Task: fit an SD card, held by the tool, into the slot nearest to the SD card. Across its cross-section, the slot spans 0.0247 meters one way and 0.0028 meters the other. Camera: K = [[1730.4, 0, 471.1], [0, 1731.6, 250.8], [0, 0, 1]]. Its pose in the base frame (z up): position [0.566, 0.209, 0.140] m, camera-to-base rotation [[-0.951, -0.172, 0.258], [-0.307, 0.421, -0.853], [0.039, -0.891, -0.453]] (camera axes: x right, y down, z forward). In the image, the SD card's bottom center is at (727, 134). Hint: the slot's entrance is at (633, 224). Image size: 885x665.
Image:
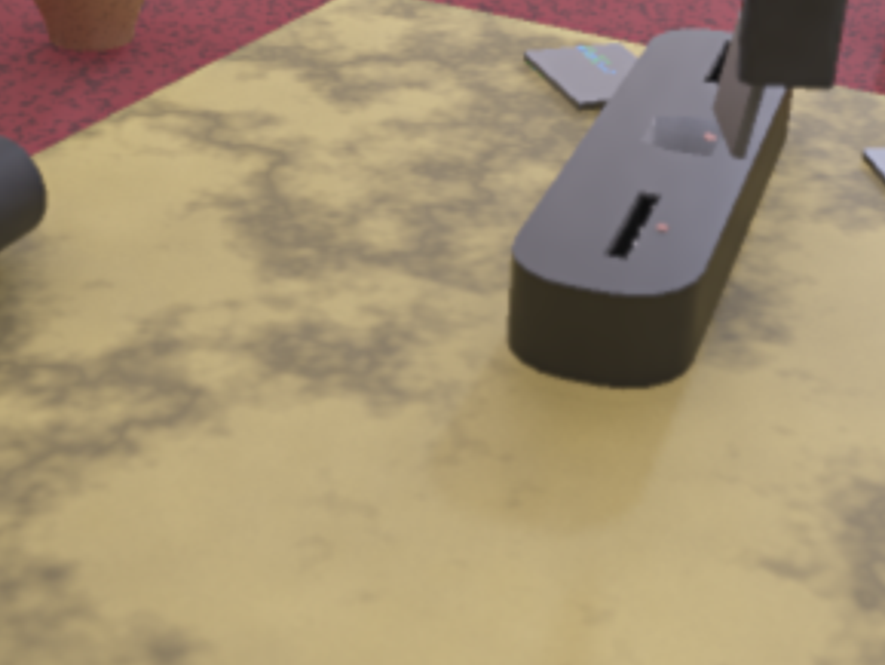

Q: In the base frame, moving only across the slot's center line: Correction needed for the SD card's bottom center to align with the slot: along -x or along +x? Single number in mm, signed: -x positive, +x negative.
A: -14

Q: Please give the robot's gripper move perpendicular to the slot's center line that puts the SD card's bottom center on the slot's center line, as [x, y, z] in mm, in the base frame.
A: [13.7, -0.9, 0.0]

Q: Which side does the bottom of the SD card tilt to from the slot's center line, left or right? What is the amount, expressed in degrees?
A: 9.1° left

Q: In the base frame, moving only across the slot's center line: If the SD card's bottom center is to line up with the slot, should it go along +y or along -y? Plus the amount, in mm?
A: 1 mm -y

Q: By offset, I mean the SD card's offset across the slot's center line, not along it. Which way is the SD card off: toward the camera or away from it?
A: Toward the camera, 3 mm.

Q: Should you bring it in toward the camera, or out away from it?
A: Out away from it

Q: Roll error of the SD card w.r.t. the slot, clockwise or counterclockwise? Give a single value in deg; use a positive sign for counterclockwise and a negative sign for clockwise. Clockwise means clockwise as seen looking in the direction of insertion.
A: 16.8

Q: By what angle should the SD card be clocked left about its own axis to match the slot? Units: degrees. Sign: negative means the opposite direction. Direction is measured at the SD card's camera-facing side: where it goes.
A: 16.8

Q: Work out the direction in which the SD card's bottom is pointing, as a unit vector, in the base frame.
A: [0.14, 0.13, -0.98]

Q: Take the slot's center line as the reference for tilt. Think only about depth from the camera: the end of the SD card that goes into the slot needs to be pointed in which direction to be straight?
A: Away from the camera

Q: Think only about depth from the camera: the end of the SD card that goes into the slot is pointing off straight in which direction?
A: Toward the camera

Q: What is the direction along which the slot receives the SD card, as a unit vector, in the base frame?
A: [0.00, 0.00, -1.00]

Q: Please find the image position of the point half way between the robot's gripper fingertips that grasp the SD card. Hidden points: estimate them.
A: (781, 11)

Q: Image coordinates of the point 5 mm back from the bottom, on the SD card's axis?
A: (735, 104)

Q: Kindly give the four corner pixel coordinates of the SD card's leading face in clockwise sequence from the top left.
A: (711, 110), (724, 112), (744, 160), (730, 157)

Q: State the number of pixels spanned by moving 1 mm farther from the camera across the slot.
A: 2.7

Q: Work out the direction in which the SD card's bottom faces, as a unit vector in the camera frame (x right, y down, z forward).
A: [-0.21, 0.91, 0.37]

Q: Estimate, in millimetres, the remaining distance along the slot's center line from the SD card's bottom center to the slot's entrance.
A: 19 mm

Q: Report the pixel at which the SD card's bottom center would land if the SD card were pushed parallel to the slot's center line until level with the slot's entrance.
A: (715, 240)

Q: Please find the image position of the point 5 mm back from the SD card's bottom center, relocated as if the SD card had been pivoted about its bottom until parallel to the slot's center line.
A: (730, 104)
